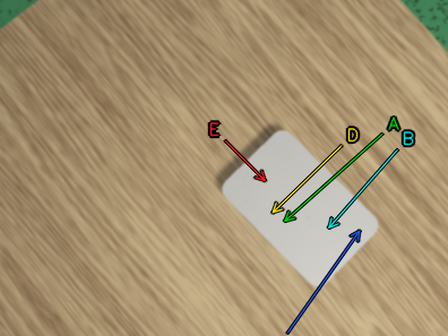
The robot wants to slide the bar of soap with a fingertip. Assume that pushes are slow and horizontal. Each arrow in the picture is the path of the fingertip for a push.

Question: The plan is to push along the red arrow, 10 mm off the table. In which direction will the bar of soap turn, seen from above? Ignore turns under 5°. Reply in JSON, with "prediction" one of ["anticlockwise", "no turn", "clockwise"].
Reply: {"prediction": "no turn"}
